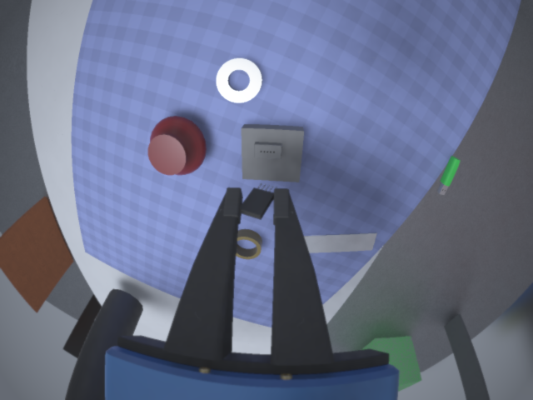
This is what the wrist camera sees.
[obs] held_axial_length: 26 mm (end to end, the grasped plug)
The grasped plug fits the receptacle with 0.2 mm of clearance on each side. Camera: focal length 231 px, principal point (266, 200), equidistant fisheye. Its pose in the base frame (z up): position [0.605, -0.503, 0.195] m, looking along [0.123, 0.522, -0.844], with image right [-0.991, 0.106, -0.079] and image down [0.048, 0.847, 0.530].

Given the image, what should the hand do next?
Tilt the grasped plug's back end 17.8° to the right and 15.4° nearer to the camera, pivoting on its tip. Shift the grasped plug 5.2 mm to the left and 3.5 mm nearer to the camera. Then slide it straight in.

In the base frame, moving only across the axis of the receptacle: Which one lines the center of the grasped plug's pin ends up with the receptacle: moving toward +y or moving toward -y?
-y

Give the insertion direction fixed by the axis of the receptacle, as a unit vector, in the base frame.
[0.00, 0.00, -1.00]

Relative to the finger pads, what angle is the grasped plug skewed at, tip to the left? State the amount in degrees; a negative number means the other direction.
-22.0

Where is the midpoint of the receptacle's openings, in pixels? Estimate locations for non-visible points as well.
(267, 151)

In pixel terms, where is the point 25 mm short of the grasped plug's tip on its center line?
(250, 212)

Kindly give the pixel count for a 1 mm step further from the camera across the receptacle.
1.2

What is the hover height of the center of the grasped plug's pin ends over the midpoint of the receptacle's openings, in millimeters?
47.8 mm

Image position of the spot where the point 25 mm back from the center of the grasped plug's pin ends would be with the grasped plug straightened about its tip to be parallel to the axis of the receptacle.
(265, 208)

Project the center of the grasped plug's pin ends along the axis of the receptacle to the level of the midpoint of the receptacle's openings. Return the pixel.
(273, 157)
